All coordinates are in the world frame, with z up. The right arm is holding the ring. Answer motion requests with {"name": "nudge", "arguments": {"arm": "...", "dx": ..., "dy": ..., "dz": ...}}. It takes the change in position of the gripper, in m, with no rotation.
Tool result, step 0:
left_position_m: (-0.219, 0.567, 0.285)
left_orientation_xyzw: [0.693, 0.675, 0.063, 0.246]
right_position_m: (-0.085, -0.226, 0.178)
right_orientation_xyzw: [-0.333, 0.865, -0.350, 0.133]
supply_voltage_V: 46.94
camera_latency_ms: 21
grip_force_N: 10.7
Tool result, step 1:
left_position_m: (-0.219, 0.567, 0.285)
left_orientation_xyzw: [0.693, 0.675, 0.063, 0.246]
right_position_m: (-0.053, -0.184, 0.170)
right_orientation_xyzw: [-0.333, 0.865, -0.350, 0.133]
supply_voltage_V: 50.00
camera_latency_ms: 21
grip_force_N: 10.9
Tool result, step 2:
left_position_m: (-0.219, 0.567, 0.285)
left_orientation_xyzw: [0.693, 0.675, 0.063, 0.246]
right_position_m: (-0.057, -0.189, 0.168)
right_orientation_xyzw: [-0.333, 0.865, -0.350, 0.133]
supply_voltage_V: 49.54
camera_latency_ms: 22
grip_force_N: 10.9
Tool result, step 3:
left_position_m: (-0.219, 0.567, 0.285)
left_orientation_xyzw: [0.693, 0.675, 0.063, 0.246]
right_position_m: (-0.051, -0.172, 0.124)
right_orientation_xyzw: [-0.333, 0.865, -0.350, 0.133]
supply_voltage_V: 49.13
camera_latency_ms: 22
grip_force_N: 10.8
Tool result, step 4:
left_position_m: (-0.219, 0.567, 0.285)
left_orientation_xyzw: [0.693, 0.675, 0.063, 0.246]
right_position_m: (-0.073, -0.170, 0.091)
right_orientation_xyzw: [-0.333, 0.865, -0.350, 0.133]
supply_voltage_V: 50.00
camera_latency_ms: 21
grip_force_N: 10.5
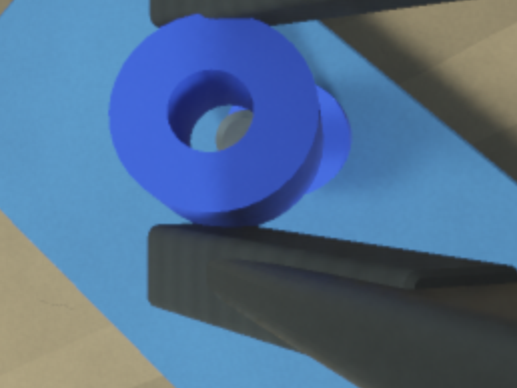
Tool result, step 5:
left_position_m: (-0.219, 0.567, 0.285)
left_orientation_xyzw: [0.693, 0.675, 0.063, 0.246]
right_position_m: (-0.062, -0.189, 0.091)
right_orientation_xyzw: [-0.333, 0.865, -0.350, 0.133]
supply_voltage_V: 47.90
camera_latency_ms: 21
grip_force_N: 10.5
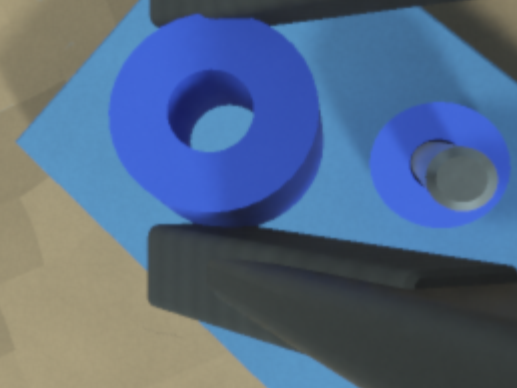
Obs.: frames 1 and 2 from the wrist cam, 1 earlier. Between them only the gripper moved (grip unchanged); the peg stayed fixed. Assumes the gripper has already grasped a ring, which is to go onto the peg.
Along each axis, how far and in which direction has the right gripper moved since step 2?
(-0.005, 0.000, -0.077)
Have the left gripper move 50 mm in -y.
{"name": "nudge", "arguments": {"arm": "left", "dx": 0.000, "dy": -0.050, "dz": 0.000}}
